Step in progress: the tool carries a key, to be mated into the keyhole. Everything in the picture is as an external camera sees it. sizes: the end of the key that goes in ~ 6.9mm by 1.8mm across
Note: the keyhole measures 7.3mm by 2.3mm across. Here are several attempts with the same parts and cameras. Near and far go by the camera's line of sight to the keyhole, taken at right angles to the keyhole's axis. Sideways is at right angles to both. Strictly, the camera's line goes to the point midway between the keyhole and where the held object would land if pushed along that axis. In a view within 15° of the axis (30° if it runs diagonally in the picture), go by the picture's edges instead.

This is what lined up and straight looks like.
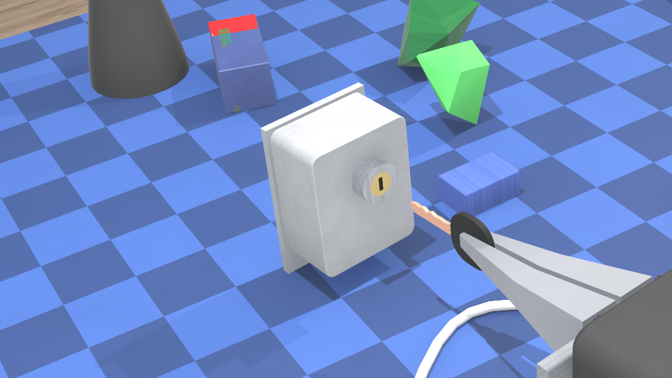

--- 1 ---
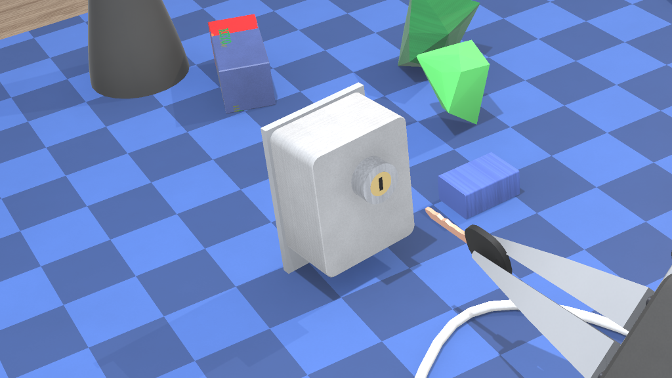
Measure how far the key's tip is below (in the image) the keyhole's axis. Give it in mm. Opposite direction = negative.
-1.4

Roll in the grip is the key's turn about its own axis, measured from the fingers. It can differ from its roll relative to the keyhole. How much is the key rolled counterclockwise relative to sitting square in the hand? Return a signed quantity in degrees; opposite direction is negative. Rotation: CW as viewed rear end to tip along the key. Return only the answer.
-28

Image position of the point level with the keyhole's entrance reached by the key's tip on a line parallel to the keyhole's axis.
(382, 181)

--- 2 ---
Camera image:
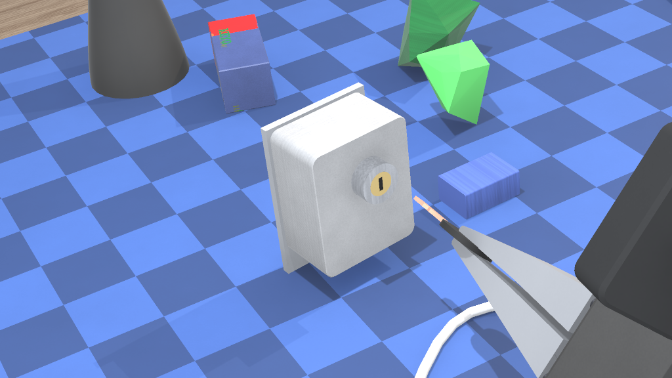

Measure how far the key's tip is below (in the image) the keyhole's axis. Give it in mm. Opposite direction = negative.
-3.1

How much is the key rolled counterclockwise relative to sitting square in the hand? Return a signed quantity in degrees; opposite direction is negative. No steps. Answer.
-7

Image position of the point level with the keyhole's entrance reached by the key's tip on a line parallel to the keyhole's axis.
(381, 176)

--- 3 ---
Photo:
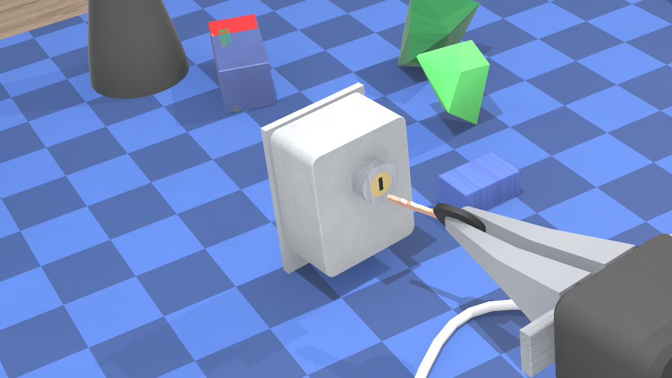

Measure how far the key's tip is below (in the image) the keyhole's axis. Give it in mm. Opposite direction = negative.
+3.4

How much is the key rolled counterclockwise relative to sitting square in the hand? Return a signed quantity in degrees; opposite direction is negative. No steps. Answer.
+28

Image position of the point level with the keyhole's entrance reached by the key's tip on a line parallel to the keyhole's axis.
(381, 192)

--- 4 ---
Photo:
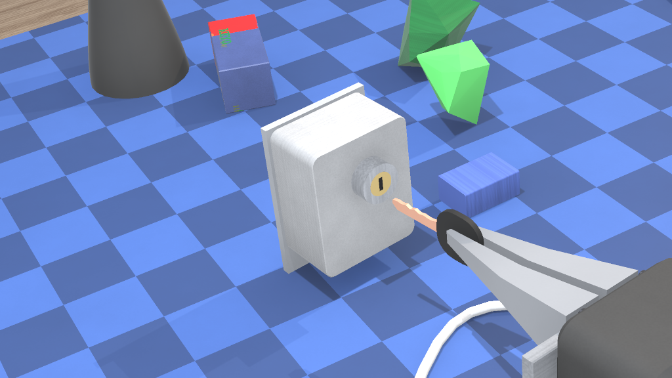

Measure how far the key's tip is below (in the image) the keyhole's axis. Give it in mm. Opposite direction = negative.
+3.4

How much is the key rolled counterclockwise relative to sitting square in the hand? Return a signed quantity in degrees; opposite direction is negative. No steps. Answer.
0

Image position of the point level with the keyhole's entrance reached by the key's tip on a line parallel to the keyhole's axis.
(373, 187)
